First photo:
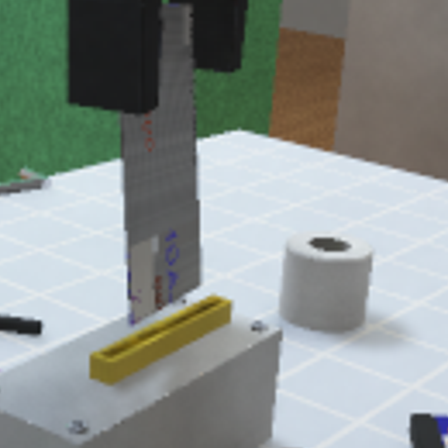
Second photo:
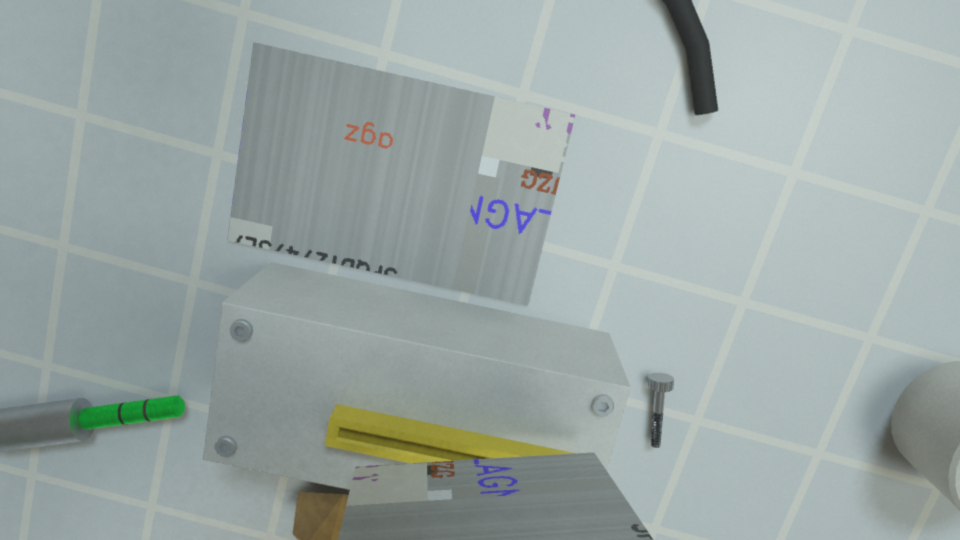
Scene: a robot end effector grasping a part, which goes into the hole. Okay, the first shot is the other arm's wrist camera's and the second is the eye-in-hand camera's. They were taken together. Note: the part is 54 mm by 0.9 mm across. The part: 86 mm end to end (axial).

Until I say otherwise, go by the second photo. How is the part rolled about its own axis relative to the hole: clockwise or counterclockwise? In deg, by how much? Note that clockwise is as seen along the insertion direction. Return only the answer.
Counterclockwise, 14 degrees
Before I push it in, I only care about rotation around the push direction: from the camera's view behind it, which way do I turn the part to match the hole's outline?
Clockwise
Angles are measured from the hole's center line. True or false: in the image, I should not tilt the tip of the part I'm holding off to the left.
True
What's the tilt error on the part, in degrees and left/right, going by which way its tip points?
5° left
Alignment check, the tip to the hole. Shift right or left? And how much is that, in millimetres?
Left, 4.9 mm
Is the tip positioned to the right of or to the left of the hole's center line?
Right
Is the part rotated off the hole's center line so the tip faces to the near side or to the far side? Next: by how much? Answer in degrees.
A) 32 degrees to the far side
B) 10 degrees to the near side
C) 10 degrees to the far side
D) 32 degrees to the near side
C
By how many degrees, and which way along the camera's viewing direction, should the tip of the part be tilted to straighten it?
10° toward the camera
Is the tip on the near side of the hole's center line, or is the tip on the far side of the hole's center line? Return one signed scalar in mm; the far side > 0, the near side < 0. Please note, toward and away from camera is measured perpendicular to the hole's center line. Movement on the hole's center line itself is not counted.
-2.3
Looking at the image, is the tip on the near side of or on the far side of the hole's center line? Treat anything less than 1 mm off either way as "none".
Near side
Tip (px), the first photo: (168, 304)
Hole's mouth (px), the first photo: (166, 325)
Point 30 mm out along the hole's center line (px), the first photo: (172, 227)
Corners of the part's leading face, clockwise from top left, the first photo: (131, 325), (197, 286), (200, 286), (134, 325)
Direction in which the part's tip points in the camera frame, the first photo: [0.04, 0.98, 0.19]
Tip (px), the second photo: (476, 460)
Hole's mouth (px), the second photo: (455, 457)
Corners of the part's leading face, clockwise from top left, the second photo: (361, 465), (588, 452), (588, 456), (362, 469)
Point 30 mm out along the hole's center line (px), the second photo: (445, 534)
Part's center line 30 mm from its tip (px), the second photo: (488, 517)
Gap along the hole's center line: 4.5 mm
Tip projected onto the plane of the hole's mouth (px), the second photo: (477, 451)
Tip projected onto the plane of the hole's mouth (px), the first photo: (167, 318)
